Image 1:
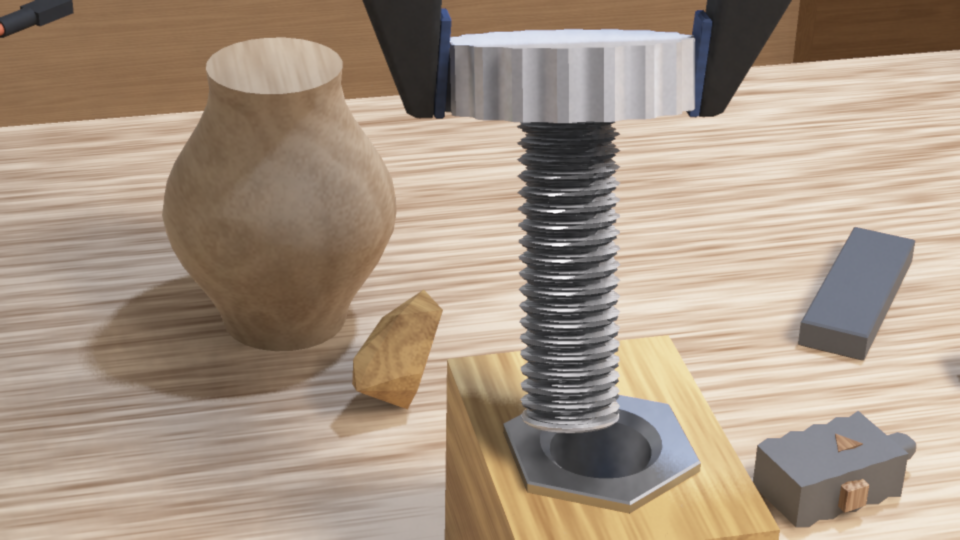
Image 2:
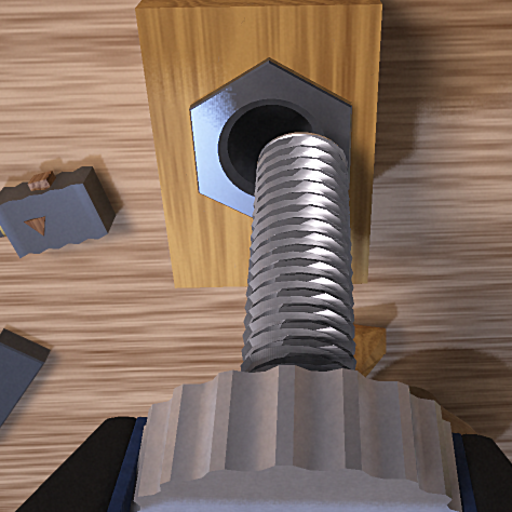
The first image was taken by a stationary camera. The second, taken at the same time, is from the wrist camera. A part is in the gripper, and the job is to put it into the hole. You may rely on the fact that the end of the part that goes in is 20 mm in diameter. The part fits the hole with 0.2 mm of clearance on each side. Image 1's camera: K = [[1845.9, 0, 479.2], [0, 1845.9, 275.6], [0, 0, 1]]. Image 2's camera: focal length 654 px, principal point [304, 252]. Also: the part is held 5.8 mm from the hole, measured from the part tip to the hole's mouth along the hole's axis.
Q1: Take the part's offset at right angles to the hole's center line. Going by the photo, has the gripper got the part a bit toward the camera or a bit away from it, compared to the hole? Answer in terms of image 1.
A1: A bit toward the camera, 1.5 mm.
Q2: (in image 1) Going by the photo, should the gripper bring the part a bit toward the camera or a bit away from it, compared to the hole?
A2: A bit away from the camera, 1.5 mm.
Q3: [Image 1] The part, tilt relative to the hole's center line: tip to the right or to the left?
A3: Right
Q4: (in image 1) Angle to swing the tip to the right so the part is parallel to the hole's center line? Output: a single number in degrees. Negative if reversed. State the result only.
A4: -4
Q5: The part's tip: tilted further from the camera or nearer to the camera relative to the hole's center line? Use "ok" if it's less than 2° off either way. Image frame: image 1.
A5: Nearer
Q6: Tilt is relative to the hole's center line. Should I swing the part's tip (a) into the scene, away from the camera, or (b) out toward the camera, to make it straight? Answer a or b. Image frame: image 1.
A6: a
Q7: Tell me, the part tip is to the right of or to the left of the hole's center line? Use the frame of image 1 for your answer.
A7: Left
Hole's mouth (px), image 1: [601, 441]
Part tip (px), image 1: [570, 419]
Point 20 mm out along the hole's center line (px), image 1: [606, 357]
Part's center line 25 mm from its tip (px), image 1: [569, 295]
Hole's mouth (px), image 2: [272, 151]
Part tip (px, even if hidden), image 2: [302, 164]
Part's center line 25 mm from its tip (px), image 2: [300, 255]
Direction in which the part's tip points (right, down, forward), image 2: [0.01, -0.79, 0.61]
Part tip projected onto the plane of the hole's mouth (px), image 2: [301, 153]
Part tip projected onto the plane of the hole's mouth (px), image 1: [568, 443]
